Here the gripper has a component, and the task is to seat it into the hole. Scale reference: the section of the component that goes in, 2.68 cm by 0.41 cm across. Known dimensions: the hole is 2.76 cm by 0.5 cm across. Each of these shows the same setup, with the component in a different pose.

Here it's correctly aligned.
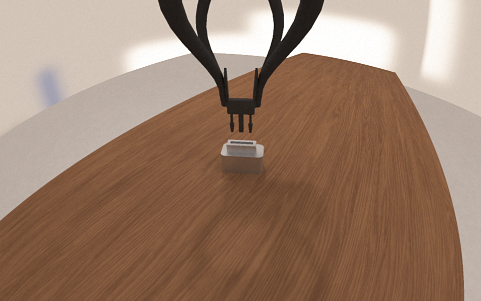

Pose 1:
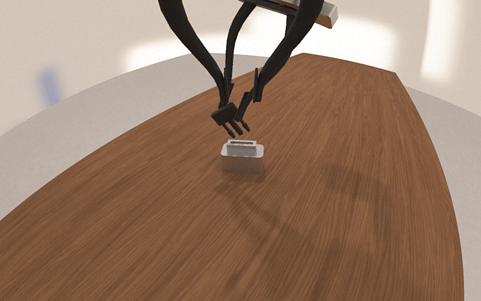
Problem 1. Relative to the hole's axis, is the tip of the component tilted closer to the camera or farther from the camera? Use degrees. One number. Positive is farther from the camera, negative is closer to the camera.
2.0
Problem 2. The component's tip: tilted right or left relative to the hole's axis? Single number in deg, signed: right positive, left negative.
33.1
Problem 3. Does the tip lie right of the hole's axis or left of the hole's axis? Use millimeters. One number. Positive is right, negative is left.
0

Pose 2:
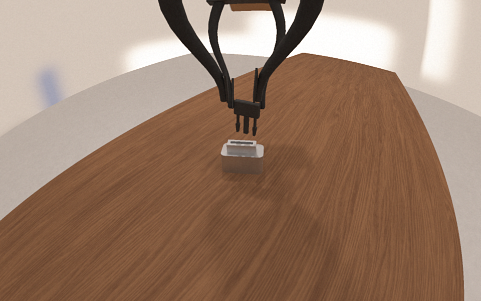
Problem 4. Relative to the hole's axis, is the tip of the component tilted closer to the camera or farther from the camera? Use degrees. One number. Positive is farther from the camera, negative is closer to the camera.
0.8
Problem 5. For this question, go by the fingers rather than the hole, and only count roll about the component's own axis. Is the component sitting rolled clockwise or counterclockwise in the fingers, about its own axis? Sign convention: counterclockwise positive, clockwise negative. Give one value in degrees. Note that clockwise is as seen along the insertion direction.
-17.2
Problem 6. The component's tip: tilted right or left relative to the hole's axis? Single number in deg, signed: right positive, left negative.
-2.2
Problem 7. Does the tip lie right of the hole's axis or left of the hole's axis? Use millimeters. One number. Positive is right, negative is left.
5

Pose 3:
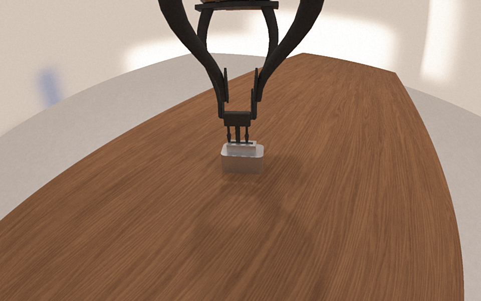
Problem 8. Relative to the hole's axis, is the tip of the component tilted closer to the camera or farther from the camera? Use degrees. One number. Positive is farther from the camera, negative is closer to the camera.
2.5
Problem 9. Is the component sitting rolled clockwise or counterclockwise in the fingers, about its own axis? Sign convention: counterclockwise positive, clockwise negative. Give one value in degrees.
2.7
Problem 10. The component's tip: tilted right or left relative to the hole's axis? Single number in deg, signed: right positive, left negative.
0.4
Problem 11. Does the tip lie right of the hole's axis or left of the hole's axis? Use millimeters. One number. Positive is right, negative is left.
-4

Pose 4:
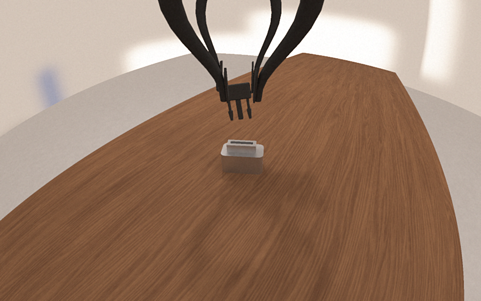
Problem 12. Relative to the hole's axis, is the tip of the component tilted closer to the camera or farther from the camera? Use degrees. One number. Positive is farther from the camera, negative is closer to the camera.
-8.2
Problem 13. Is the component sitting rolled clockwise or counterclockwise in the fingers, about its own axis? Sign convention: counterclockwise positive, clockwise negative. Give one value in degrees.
-0.7
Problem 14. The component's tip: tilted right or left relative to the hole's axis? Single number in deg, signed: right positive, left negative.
7.6

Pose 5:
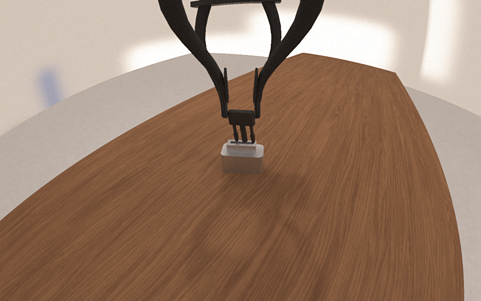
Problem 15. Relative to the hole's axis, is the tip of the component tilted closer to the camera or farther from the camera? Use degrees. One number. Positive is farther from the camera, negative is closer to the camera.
0.5
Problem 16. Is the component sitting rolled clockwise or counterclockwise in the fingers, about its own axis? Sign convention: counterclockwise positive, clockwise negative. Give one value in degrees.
-16.5
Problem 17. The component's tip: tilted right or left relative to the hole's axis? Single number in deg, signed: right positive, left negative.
7.5
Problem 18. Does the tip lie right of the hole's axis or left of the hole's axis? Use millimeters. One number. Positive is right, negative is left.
4

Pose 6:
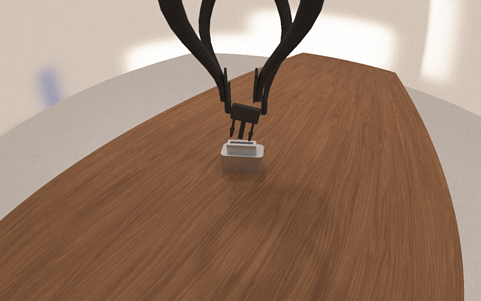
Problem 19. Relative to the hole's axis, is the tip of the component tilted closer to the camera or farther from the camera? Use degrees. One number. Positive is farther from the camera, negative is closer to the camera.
1.9
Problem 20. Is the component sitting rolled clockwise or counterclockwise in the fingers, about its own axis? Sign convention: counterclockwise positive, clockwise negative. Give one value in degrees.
-1.2
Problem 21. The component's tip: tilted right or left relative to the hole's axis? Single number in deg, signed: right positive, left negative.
-11.3
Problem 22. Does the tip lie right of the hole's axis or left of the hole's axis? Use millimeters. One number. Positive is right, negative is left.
-2

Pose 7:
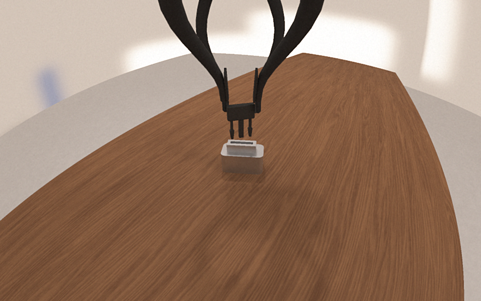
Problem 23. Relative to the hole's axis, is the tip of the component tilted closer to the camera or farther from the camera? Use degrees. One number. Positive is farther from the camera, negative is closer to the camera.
0.1
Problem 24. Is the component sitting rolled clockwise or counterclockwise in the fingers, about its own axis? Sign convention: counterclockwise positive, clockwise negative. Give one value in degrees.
21.7
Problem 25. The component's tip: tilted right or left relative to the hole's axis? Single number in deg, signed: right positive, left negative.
-0.8
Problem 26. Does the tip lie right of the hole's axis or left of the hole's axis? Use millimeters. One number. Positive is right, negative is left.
-1
